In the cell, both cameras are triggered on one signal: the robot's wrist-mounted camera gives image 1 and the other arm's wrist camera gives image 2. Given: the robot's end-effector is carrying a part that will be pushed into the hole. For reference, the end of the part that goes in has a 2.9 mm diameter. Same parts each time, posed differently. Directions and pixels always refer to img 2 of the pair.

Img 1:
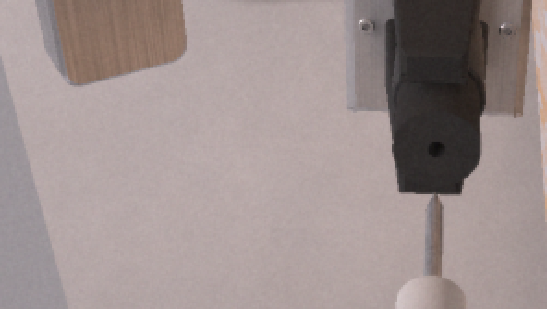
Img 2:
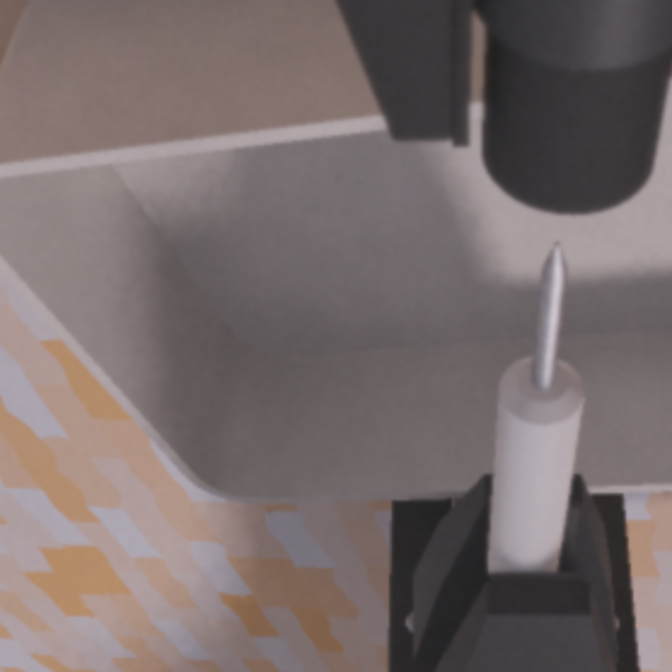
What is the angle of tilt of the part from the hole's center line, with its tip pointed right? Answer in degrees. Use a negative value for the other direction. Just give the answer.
0.0

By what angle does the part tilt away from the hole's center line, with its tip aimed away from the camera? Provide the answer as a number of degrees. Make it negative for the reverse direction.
0.0

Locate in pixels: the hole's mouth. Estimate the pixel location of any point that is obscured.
(567, 150)

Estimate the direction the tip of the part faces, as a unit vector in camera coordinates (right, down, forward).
[0.00, -0.58, -0.81]

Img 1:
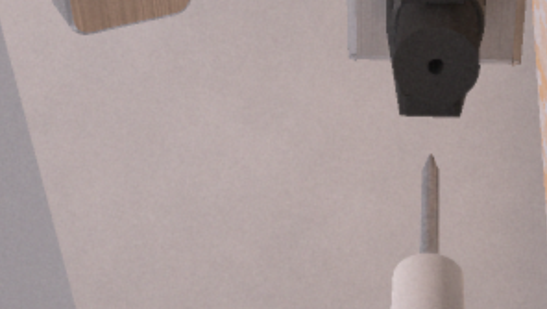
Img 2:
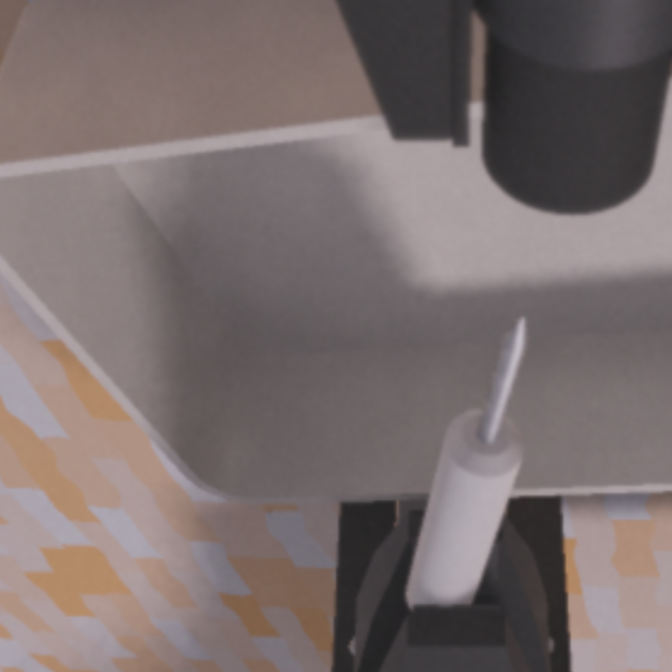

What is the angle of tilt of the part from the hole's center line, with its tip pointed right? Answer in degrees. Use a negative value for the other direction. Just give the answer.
+7.4

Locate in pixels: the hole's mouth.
(567, 150)

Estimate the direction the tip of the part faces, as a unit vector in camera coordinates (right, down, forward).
[0.13, -0.57, -0.81]
